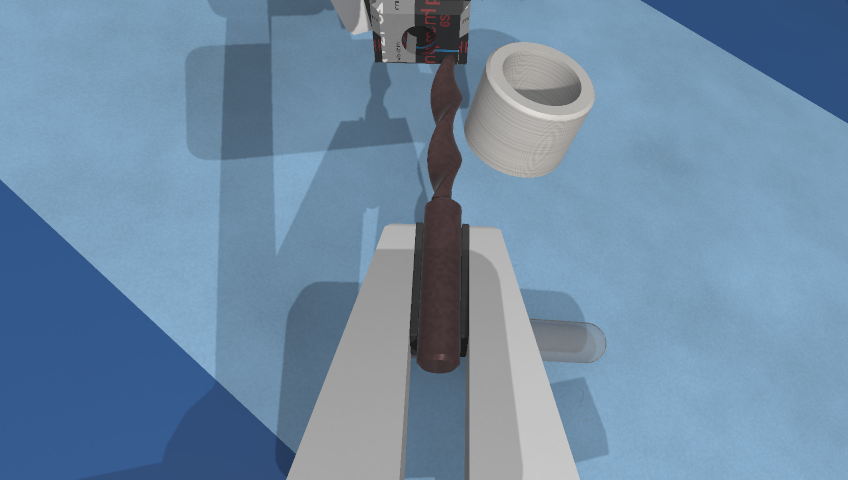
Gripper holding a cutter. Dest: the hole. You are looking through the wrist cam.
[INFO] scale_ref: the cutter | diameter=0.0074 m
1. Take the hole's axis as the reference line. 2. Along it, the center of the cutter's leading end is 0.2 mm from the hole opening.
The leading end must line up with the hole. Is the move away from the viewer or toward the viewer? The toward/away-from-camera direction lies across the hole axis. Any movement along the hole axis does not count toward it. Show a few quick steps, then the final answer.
Leading end at [447, 66], hole at [419, 40]
Gap along the axis ≈ 0.2 mm
Pushed straight in, it lands at [447, 66]
Its miss has a component of 23.9 px away from the viewer
Scale that way ≈ 3.44 px/mm
Offset = 23.9 / 3.44 = 6.9 mm
Final answer: Toward

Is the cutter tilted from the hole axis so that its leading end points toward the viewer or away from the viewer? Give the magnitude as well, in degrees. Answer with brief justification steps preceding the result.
If it were straight, the cutter would be seen about 41° from end-on
It's seen about 40° from end-on
Its tail end leans 41 - 40 = 1° toward the viewer, so its leading end points away from the viewer
Final answer: 1° away
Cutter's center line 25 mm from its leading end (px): [445, 145]
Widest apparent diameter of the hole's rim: 36 px
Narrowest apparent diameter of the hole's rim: 29 px
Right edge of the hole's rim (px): [437, 41]
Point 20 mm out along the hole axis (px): [415, 103]
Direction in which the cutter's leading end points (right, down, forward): [0.04, -0.83, 0.56]
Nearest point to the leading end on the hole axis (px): [419, 41]
